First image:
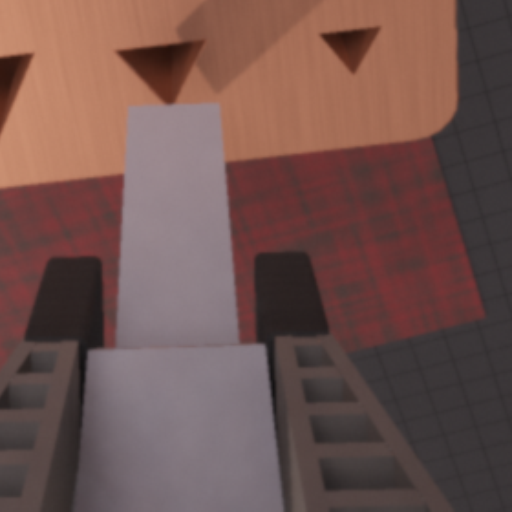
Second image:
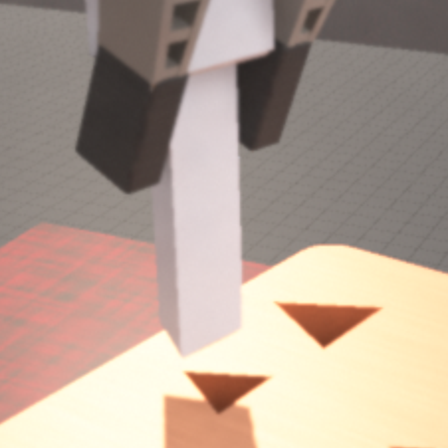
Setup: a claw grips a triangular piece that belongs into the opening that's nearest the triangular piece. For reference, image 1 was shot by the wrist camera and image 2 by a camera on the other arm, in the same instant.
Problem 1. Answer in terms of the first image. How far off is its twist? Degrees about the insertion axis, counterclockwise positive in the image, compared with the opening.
-6
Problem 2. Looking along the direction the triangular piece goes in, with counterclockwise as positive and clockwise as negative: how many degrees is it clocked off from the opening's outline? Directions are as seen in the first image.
-6°
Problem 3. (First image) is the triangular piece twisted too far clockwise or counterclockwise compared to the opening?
clockwise
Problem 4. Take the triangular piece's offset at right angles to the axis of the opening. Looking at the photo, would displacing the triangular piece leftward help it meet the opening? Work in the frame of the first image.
Yes
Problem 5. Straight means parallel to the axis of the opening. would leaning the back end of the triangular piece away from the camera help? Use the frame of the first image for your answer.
no
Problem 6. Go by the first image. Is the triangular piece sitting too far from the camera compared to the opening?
Yes
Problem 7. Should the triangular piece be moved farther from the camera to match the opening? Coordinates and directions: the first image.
No
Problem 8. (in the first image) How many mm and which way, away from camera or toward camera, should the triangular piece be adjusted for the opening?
6.1 mm toward the camera.
